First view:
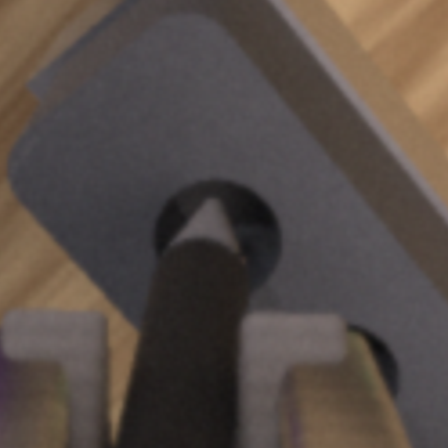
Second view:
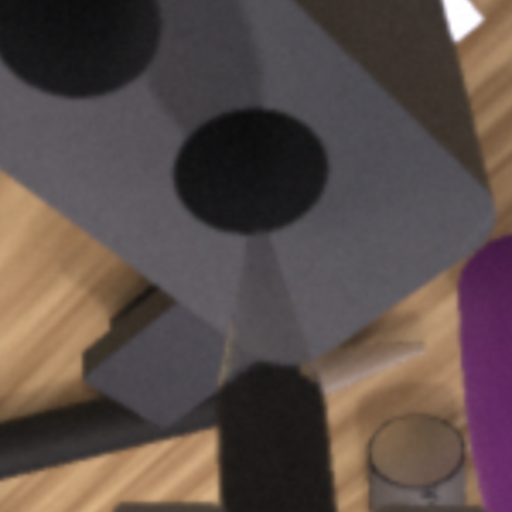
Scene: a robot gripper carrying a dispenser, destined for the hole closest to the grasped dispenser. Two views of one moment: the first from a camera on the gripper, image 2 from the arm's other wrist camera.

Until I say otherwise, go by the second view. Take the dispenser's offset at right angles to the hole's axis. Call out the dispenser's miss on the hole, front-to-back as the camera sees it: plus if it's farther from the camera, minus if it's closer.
+4.3 mm
